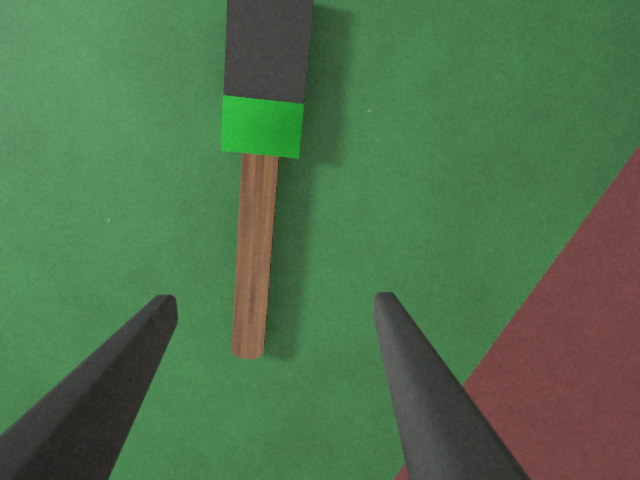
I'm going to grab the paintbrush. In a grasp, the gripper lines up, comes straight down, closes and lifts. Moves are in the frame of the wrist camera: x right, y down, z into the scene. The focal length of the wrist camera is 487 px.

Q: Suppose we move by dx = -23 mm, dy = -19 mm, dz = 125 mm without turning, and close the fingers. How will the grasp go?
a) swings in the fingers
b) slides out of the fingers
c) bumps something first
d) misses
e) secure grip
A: e
